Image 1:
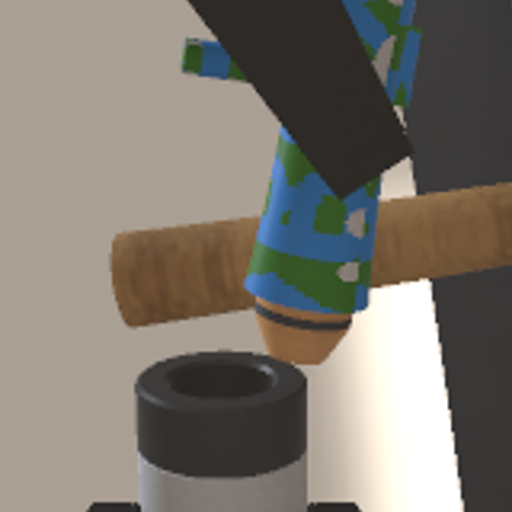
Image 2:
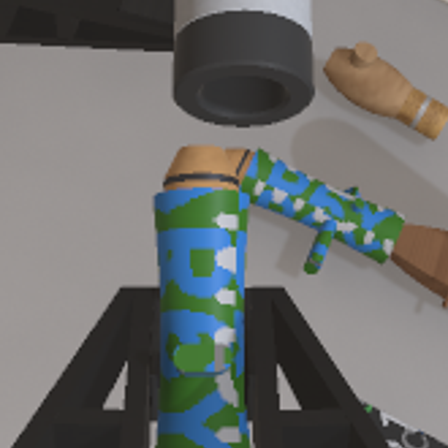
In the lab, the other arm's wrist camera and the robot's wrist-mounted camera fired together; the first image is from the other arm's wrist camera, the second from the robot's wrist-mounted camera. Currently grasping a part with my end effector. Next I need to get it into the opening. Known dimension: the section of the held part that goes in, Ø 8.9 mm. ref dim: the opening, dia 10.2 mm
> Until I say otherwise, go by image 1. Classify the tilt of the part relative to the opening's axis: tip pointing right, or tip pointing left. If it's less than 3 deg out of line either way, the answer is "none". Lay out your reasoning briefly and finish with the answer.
Tip at (295, 355)
10 mm back along its center line: (314, 251)
If it were straight, that would be at (295, 250)
The difference has a component of 18.5 px right
At about 11.06 px/mm, that's 18.5 / 11.06 = 1.7 mm
Its back end leans asin(1.7 / 10) = 10° that way, so its tip points left
Answer: left

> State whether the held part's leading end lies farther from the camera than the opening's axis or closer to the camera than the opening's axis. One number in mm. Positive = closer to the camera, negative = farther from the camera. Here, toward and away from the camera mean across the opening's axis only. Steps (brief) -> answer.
Image 1: tip at (295, 355), opening at (221, 378)
Image 2: tip at (200, 150), opening at (243, 97)
Let g be the gap along the axis, d the offset away from image 1's camera, and s the offset to the right in image 1
s ≈ 7.0 mm
In image 1 it looks 2.0 mm out along the axis: 0.94 g + 0.35 d - 0.01 s = 2.0
In image 2 it looks -5.1 mm across the axis (right is positive): 0.99 d - 0.11 s = -5.1
Solving: g = 3.8 mm, d = -4.4 mm
Answer: 4.4
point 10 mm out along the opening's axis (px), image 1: (219, 278)
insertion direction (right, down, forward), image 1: [0.01, 0.99, 0.16]
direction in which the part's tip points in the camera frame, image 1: [-0.15, 0.98, 0.13]
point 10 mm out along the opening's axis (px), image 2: (243, 176)
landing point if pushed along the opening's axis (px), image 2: (201, 122)
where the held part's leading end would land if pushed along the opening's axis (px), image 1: (295, 393)
